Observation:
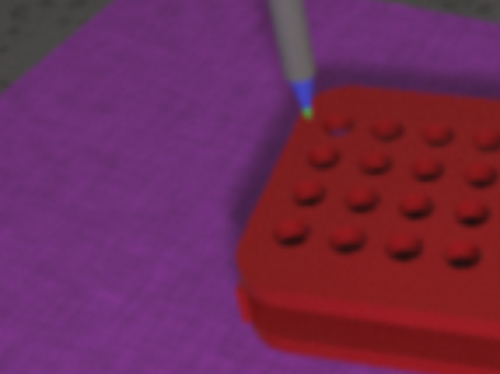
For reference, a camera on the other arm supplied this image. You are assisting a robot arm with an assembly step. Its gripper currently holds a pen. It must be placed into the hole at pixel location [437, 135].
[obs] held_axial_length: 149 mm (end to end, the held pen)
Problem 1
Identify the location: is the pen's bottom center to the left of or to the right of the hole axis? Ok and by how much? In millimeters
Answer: Left, 40.4 mm
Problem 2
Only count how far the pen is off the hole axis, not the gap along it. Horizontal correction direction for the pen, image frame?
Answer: right
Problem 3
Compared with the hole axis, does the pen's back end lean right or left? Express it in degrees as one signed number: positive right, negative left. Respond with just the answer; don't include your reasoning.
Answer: -2
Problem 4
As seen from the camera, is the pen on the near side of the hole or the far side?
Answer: far
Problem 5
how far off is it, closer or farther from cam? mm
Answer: farther, 14.7 mm
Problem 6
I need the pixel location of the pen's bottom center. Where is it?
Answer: (308, 117)
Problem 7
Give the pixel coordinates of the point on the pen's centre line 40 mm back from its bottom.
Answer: (288, 15)
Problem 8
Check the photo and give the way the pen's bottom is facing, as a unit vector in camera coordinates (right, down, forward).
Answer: [0.06, 0.71, 0.70]
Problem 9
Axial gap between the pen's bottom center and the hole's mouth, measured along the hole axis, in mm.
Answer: 0.2 mm
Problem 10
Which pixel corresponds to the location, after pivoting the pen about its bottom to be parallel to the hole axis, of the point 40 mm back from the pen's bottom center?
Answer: (293, 11)
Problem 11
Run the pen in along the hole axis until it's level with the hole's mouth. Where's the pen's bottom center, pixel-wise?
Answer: (308, 117)
